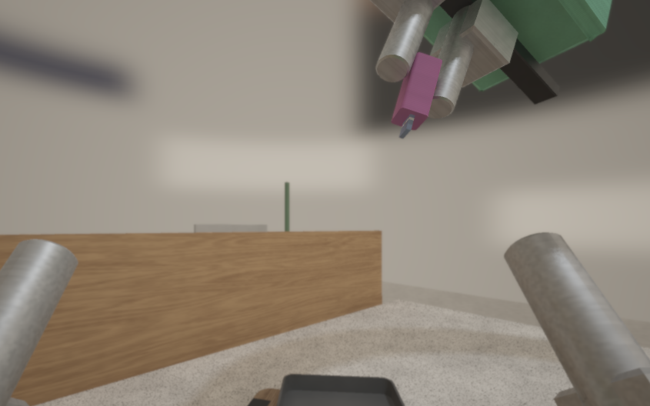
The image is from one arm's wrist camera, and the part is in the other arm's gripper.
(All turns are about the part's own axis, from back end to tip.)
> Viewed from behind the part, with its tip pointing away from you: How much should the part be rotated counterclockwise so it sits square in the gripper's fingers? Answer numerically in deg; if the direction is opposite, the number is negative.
+22

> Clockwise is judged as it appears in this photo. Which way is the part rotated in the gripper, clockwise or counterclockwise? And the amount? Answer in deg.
counterclockwise, 22°

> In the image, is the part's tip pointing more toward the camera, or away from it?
toward
